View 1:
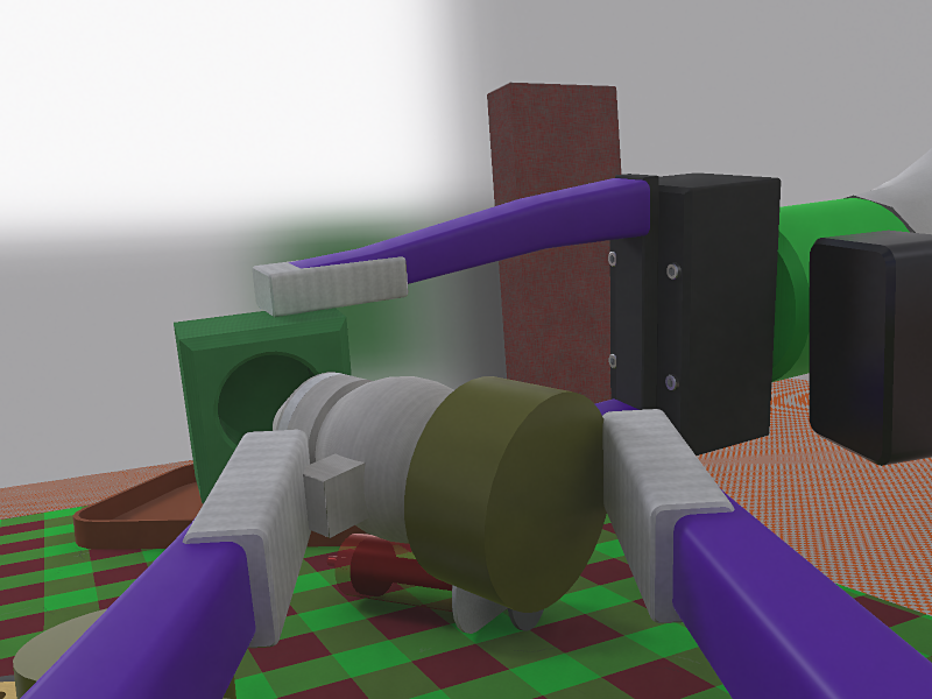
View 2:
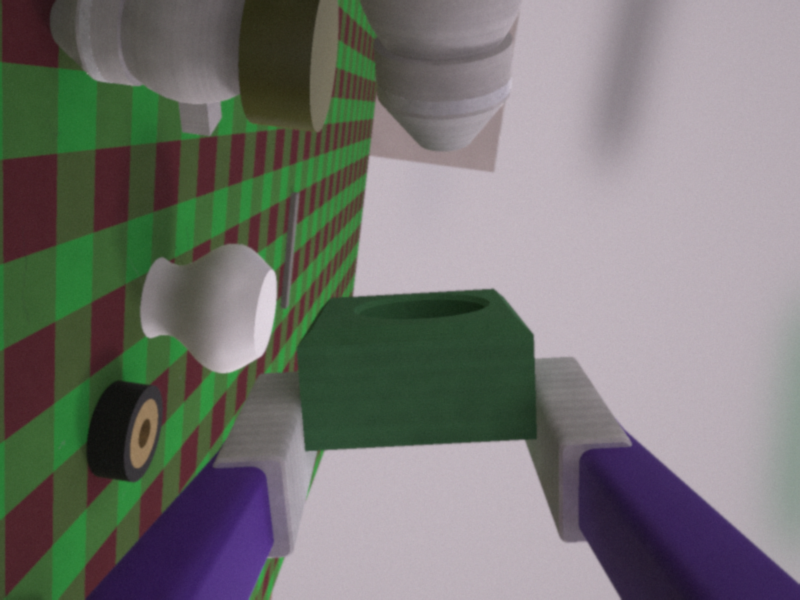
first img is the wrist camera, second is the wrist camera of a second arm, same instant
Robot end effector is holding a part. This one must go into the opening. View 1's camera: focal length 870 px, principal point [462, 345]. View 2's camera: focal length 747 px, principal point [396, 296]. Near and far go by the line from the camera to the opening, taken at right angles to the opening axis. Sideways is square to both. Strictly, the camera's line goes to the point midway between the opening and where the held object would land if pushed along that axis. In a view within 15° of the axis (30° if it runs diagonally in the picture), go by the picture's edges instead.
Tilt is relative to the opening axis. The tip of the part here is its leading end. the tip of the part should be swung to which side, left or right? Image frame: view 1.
right
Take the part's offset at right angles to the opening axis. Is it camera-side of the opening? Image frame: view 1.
Yes.
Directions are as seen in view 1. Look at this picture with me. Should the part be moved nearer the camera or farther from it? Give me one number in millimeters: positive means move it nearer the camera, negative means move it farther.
-5.7 mm
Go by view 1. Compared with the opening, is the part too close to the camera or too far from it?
Too close
